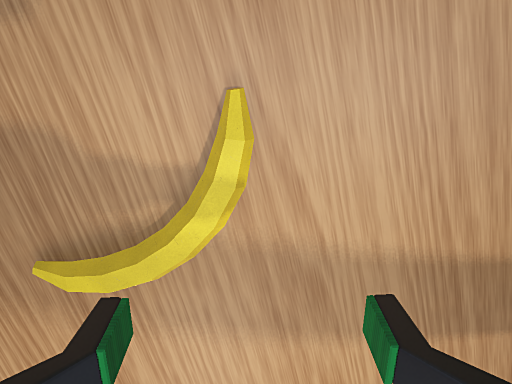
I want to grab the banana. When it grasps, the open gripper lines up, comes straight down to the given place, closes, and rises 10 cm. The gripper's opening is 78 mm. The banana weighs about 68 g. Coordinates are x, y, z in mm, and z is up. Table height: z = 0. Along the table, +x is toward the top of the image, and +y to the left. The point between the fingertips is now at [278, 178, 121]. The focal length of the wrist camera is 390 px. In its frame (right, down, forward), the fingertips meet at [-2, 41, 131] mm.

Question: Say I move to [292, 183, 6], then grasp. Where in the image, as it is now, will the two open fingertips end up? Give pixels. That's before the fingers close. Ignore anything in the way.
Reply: [174, 170] and [305, 169]

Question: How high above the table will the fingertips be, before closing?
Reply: 6 mm

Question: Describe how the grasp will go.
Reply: It's held firmly, and lifts cleanly.
